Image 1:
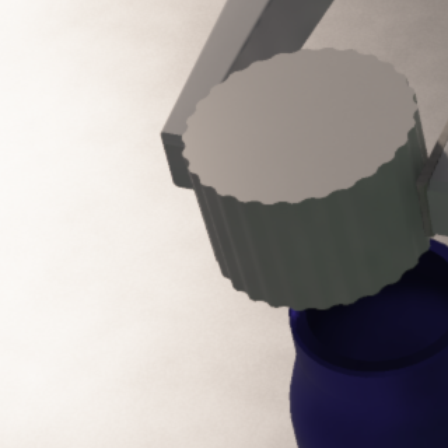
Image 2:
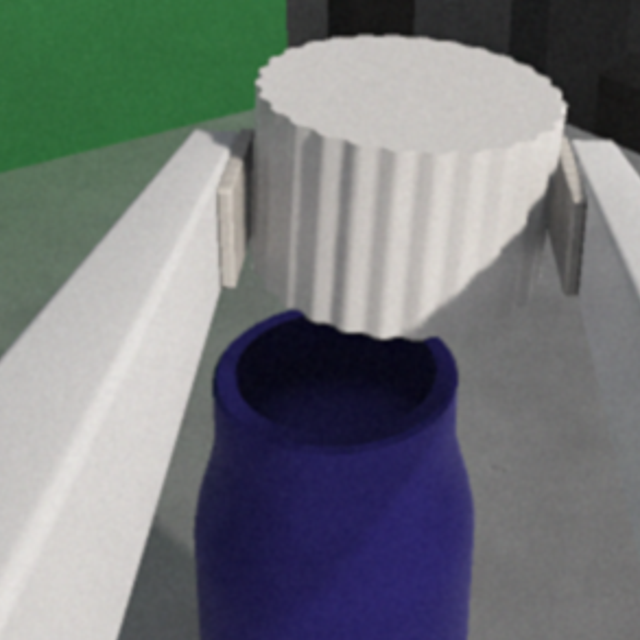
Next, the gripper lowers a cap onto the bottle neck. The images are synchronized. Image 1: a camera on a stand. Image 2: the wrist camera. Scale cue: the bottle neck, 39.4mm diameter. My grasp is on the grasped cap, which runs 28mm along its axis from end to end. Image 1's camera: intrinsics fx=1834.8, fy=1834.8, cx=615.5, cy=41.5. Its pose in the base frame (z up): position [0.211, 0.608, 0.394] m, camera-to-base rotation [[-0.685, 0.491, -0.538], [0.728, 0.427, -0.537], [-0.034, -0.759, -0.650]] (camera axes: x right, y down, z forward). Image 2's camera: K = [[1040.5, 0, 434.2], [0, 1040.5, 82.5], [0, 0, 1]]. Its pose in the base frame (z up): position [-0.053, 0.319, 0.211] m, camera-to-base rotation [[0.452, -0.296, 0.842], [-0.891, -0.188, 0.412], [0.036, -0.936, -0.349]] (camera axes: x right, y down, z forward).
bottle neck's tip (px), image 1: (383, 299)
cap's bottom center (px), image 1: (327, 227)
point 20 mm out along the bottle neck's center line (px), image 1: (372, 232)
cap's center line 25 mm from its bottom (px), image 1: (302, 133)
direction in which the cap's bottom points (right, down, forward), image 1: [0.09, 0.78, 0.62]
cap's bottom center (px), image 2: (396, 253)
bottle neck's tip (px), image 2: (336, 367)
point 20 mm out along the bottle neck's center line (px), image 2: (337, 258)
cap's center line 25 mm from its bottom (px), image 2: (410, 105)
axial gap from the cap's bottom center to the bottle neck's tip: 2.05 cm
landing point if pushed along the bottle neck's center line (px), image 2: (393, 364)
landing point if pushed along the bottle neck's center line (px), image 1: (340, 295)

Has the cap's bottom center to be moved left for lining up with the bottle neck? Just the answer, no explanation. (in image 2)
yes

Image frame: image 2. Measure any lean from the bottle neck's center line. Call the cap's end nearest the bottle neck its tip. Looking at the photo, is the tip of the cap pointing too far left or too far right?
It's pointing too far left.

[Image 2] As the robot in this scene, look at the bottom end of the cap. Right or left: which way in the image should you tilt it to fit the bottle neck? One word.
right

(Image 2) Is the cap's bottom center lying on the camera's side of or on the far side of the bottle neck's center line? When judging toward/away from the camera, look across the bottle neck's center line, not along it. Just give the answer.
far side
